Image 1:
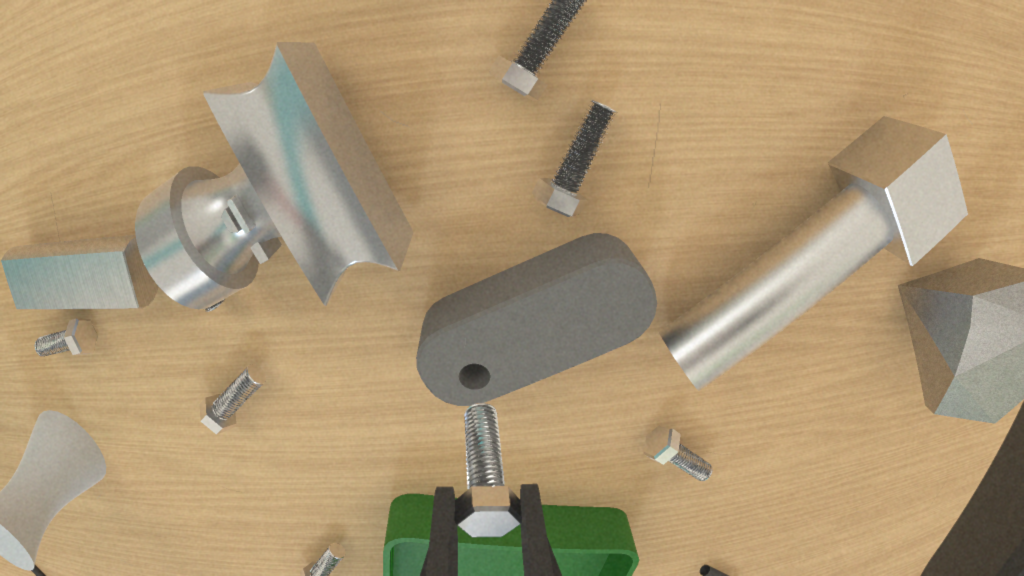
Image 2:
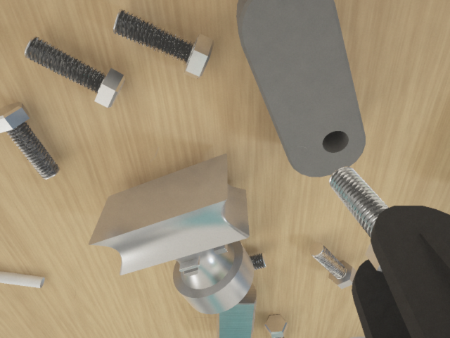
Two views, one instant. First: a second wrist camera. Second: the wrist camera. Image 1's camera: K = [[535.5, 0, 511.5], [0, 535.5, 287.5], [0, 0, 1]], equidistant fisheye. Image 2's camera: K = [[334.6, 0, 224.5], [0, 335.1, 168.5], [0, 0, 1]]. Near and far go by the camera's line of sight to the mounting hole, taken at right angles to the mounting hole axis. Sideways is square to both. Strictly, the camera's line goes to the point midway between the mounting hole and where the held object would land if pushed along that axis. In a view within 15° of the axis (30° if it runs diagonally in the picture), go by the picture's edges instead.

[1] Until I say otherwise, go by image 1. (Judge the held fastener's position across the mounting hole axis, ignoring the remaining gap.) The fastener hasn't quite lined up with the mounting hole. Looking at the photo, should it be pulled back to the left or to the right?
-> It should be pulled back to the left.
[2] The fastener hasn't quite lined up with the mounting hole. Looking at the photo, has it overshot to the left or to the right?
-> It has overshot to the right.
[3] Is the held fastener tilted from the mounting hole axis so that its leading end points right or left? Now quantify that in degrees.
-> 3° left
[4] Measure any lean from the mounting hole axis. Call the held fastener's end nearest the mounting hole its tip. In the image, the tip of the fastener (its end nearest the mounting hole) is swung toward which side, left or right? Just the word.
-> left
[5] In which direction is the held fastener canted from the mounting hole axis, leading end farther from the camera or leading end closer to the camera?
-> Closer
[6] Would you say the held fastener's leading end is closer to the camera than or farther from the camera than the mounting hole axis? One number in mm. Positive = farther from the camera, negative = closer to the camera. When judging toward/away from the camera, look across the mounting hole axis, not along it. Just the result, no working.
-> -4
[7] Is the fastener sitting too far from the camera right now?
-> No
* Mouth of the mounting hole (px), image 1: (474, 376)
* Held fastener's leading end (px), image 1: (480, 412)
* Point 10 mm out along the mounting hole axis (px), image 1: (474, 398)
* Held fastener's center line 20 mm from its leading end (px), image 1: (485, 483)
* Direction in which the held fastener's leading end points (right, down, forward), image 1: [-0.10, -0.59, 0.80]
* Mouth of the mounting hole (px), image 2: (335, 142)
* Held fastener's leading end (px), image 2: (341, 177)
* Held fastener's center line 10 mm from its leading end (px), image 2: (360, 199)
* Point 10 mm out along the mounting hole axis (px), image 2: (343, 158)
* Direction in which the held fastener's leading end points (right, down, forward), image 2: [-0.20, -0.55, 0.81]
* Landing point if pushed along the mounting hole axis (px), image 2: (323, 137)
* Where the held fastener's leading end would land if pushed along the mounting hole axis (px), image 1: (480, 363)
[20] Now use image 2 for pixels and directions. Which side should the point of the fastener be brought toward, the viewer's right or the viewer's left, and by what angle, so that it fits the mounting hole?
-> The viewer's right, 11°
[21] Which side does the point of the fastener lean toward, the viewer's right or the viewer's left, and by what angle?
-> The viewer's left, 11°
